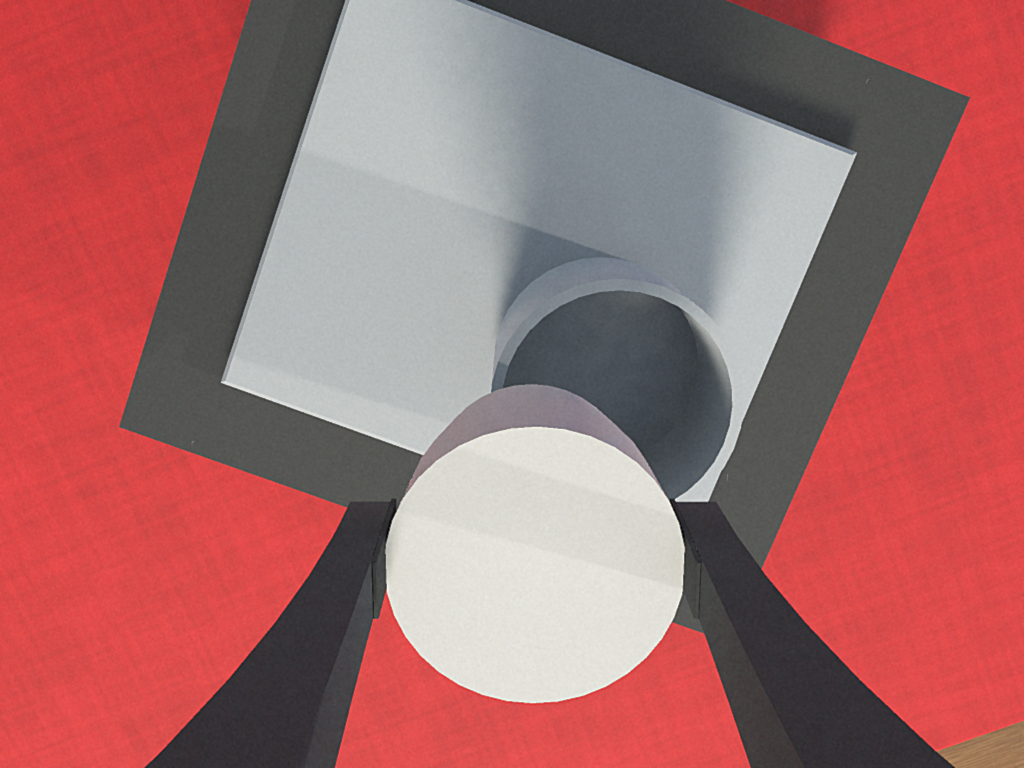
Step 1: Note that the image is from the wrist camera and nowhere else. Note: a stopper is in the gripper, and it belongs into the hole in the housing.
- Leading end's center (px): (530, 478)
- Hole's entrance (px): (616, 405)
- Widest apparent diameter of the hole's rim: 231 px
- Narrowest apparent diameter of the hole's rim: 223 px
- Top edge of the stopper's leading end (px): (531, 384)
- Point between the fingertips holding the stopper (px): (532, 523)
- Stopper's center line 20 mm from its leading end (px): (533, 533)
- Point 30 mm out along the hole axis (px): (639, 459)
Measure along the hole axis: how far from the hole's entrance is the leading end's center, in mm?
Can't tell exactly from nearly end-on: roughly 0 to 10 mm. A side view would help.
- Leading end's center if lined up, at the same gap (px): (620, 414)
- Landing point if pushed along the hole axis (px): (530, 467)
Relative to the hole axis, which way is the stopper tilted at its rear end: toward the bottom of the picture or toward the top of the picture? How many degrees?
4.1 degrees down
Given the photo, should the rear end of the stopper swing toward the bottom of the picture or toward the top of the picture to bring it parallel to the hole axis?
Up
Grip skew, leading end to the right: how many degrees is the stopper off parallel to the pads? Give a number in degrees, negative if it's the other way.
0.0
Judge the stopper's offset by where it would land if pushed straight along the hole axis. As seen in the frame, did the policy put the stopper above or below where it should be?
Below
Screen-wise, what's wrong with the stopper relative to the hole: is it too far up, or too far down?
It's too far down on the screen.
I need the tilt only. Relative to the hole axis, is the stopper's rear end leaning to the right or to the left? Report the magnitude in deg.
0.0 degrees
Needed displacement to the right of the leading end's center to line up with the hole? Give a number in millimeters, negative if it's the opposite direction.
12.9
